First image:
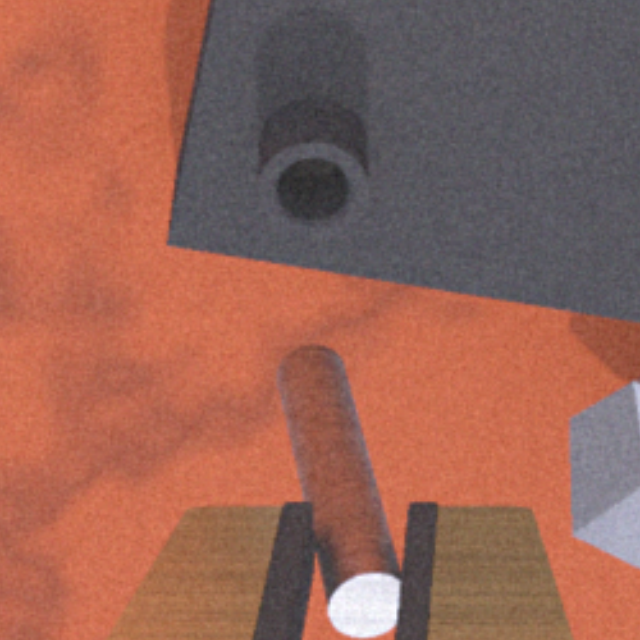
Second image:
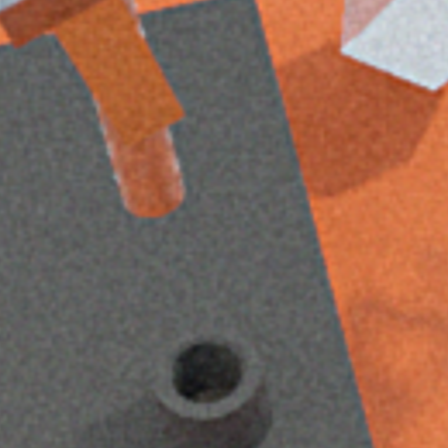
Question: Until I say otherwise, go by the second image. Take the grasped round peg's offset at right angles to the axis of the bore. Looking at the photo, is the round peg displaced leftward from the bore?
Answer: Yes

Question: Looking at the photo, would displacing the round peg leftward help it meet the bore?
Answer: No

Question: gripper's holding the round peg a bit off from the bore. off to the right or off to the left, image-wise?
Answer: to the left

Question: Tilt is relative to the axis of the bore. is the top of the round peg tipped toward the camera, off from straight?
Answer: no

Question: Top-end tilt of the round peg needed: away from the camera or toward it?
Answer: The top end needs tilting 8.2° toward the camera.

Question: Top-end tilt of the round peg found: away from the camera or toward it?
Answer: The top end is tilted 8.2° away from the camera.
